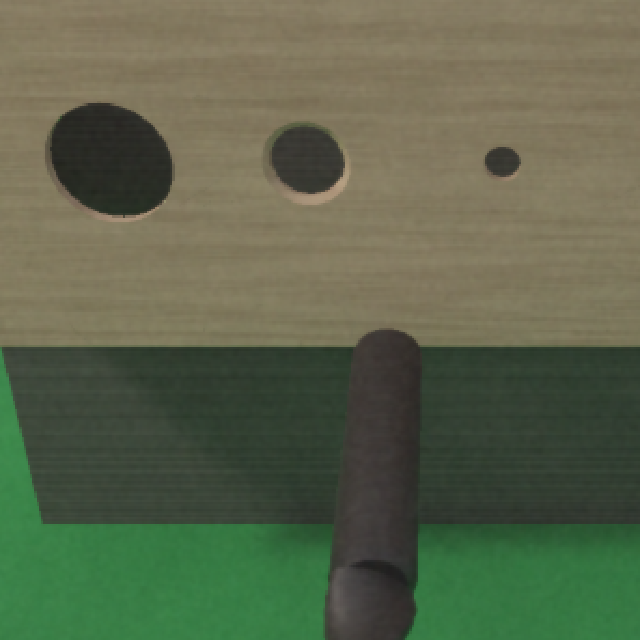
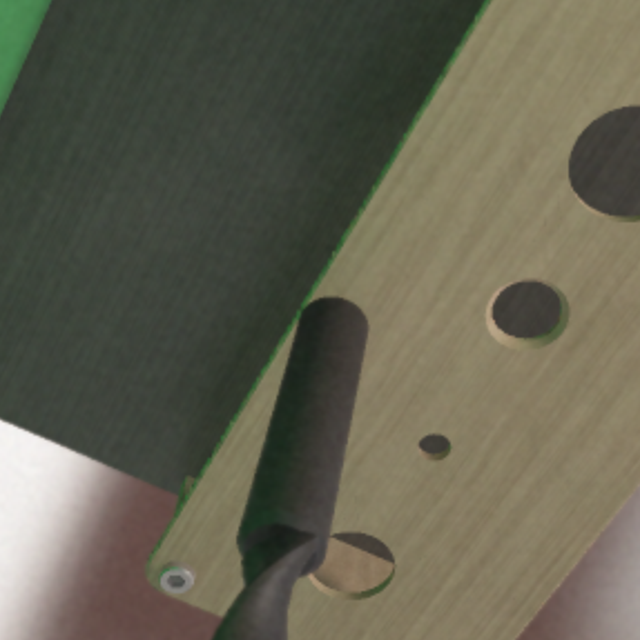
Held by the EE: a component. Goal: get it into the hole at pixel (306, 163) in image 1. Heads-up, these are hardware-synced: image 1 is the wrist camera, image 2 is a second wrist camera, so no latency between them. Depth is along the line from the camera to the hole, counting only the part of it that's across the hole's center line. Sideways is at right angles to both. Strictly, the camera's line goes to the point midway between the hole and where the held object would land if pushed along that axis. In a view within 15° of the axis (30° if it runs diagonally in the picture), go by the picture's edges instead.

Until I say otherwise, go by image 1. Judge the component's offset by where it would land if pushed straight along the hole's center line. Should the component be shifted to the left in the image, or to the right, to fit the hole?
It should be shifted to the left.

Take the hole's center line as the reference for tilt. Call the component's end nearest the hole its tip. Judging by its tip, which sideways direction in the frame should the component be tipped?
Right

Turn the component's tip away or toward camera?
away

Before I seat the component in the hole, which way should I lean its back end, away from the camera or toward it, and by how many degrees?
Toward the camera, by 2 degrees.

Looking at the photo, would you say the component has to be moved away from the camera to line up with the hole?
No

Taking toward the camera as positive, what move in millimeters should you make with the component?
21 mm

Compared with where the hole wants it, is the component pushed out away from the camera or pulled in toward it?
Pushed out
